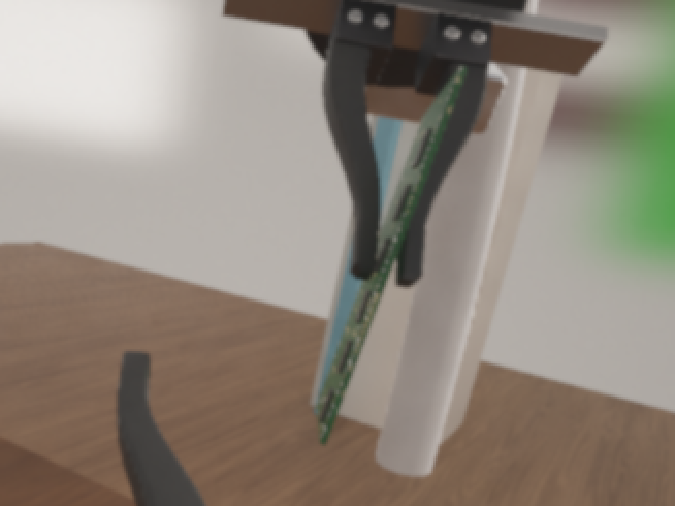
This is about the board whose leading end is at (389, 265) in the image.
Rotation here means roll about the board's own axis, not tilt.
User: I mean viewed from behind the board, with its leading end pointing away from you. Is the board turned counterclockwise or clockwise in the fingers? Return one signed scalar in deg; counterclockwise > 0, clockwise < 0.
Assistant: 8
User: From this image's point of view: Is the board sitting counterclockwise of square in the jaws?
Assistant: no
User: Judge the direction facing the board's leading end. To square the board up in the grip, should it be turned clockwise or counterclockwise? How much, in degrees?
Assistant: counterclockwise, 8°
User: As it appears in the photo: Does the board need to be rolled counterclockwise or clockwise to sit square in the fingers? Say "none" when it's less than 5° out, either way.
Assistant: counterclockwise
